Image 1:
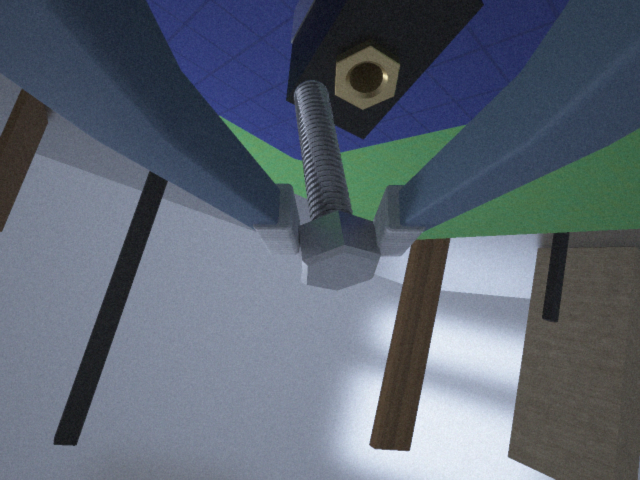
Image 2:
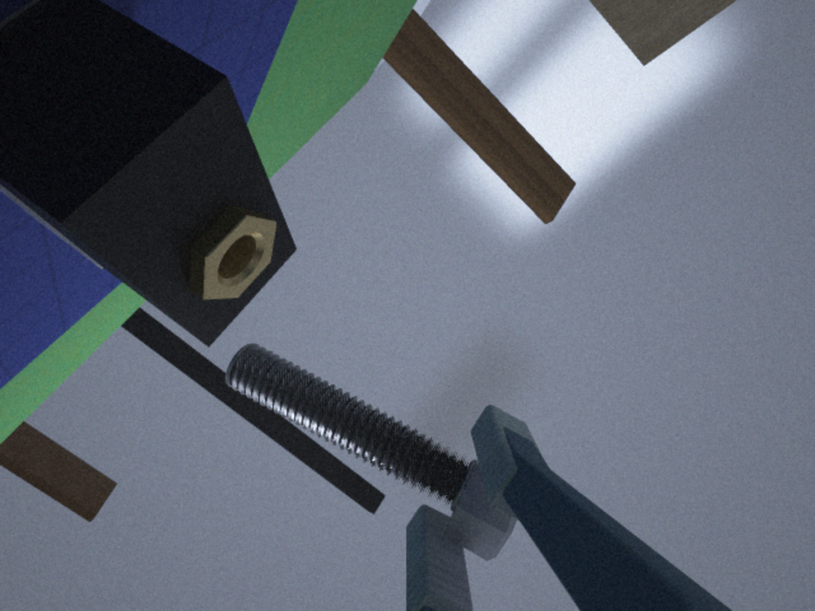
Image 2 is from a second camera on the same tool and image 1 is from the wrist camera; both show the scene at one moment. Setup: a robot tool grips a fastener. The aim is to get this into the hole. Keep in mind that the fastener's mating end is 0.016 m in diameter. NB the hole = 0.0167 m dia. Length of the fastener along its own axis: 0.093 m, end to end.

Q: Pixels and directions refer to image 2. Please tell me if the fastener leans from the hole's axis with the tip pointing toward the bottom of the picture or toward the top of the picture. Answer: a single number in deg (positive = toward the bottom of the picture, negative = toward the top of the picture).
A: 8

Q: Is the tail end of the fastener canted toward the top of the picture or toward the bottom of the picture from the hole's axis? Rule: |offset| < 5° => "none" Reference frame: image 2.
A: Up
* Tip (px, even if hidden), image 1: [310, 94]
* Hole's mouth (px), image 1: [366, 80]
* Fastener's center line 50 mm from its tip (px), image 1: [324, 175]
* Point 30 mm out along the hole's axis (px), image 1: [369, 120]
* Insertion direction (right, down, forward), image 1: [0.02, -0.82, 0.56]
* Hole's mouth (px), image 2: [242, 260]
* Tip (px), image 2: [241, 364]
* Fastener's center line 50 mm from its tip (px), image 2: [378, 438]
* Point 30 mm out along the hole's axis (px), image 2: [313, 309]
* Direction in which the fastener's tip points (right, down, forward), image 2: [-0.88, -0.41, 0.22]
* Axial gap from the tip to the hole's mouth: 19.9 mm
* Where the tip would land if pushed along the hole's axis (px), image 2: [195, 329]
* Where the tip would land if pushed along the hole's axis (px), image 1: [312, 69]

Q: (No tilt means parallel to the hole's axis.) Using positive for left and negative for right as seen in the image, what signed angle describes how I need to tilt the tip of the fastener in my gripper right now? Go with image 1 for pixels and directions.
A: -8°

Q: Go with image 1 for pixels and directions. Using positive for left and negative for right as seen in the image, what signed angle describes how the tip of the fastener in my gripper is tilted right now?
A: 8°
